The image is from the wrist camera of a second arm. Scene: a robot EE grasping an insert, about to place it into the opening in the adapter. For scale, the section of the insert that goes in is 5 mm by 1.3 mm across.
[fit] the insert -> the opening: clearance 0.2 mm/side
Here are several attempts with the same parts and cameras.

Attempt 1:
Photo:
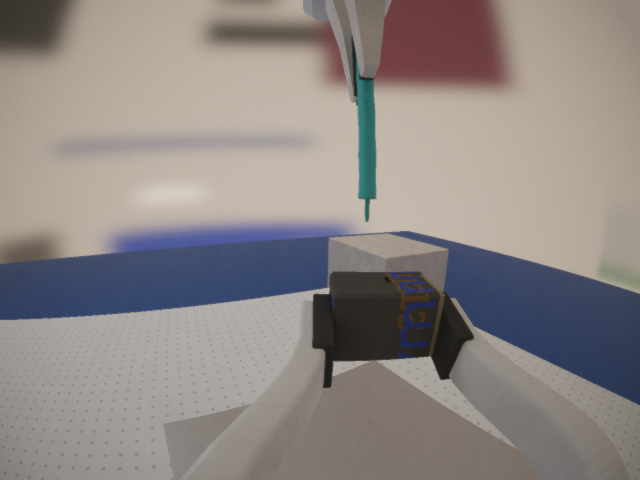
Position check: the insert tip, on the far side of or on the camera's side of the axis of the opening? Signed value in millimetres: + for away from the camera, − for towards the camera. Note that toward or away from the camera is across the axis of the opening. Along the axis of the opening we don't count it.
-2
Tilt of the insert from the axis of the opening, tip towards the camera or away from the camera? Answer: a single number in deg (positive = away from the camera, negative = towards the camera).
-6
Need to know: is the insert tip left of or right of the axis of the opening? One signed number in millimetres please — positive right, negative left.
-8
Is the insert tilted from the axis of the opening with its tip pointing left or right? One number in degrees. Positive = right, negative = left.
2

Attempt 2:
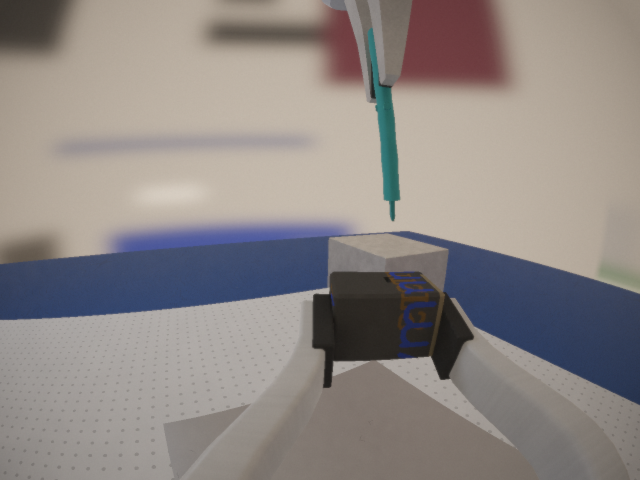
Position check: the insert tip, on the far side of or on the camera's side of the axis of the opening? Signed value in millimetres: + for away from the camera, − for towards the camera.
8
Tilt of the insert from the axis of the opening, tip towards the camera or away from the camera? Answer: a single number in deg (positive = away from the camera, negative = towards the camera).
2
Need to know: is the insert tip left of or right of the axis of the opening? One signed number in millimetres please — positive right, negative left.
0
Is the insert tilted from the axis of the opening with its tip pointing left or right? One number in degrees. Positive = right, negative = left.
5

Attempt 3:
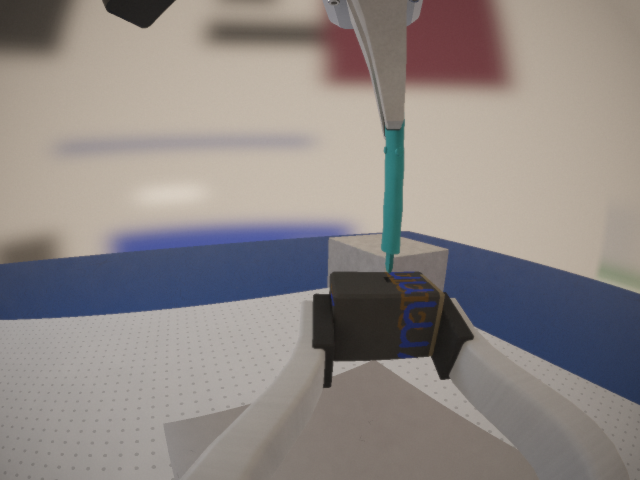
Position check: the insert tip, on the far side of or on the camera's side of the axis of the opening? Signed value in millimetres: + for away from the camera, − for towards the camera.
0
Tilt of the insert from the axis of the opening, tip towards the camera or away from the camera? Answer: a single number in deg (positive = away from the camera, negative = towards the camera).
0
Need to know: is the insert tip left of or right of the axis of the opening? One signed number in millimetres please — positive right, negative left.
0
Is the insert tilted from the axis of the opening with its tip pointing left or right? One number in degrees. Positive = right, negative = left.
0

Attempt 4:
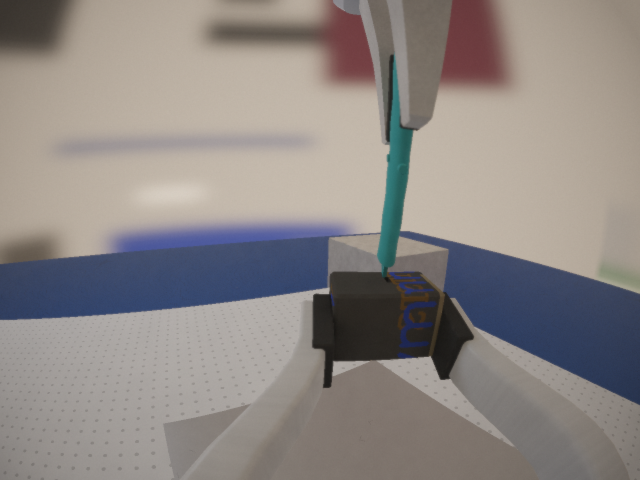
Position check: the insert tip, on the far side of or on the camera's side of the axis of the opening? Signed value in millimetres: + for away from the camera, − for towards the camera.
0
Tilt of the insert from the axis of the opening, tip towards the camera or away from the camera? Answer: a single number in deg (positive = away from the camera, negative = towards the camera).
20
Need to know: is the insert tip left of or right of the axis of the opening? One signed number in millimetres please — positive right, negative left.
-2
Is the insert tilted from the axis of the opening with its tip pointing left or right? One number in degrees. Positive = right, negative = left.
-4

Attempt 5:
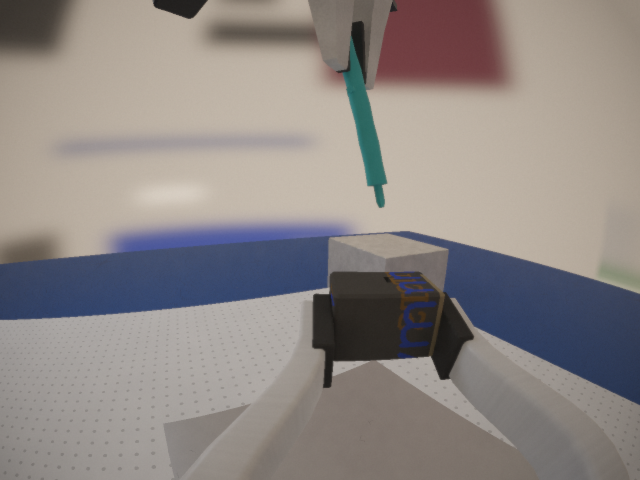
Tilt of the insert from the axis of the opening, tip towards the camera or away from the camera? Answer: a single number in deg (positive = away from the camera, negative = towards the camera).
-3
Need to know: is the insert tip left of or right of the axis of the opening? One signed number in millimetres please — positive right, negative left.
-3
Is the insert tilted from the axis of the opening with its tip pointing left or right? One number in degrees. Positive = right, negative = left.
12

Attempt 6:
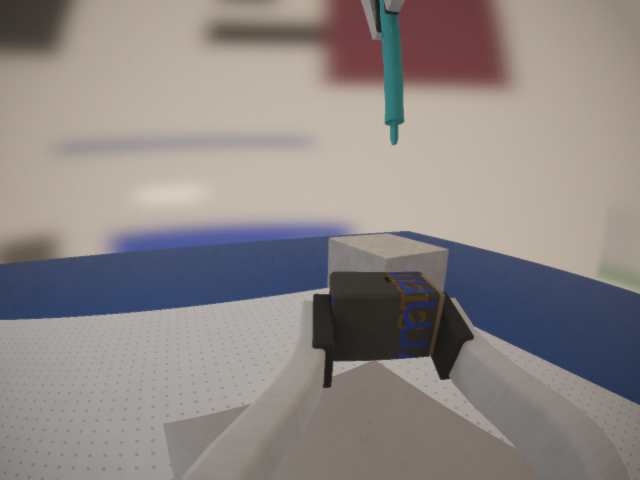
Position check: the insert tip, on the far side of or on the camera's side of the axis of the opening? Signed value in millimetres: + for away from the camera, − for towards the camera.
0
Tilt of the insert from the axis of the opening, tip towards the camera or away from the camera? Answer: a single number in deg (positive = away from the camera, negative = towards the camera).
0
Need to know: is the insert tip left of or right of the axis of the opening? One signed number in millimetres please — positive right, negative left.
0
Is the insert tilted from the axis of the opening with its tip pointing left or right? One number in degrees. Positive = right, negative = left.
0

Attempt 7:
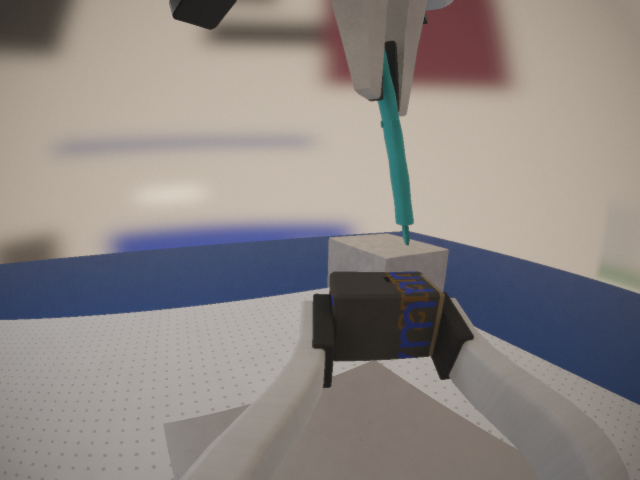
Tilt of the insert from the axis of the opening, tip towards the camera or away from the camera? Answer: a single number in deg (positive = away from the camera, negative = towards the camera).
3
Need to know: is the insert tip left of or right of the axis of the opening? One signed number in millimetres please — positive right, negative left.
5
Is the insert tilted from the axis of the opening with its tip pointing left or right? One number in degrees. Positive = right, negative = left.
9

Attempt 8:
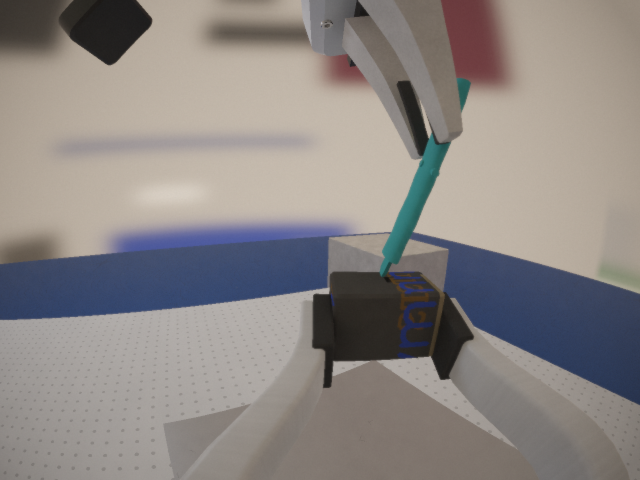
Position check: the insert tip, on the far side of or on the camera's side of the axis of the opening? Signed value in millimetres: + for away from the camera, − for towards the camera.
2
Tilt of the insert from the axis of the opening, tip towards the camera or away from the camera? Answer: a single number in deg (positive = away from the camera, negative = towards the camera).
6
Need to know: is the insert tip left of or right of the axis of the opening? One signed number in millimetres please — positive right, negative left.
-2
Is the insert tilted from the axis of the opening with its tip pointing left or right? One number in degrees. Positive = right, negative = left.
-20
